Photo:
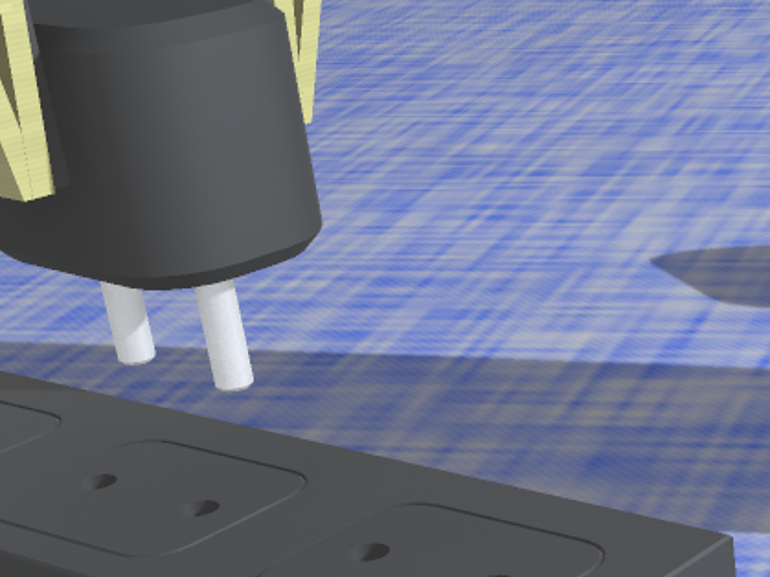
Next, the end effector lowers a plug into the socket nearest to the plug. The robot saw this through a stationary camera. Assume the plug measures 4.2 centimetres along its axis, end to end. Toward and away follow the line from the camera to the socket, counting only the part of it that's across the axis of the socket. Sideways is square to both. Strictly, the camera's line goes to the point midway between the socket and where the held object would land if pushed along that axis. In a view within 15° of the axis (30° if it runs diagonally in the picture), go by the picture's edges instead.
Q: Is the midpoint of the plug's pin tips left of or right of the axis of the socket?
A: right
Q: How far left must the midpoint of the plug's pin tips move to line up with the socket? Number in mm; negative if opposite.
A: 8
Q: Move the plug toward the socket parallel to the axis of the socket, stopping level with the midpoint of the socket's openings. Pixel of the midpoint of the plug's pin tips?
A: (215, 510)
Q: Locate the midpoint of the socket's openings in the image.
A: (147, 494)
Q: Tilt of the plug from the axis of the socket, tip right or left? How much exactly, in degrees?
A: 0°
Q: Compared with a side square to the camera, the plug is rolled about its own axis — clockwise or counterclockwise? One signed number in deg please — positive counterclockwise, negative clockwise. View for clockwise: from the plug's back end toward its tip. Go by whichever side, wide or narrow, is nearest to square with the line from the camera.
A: 32
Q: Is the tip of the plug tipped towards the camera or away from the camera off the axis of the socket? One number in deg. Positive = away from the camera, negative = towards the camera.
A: 0
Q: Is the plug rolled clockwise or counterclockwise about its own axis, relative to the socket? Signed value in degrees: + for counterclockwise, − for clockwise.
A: -5
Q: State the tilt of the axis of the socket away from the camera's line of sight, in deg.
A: 69
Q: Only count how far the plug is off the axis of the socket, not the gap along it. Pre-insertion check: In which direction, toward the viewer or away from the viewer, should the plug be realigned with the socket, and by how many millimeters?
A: Away from the viewer, 9 mm
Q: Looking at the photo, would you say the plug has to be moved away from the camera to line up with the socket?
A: Yes
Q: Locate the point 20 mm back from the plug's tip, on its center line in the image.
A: (148, 206)
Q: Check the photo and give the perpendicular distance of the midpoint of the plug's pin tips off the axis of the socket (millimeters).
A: 12
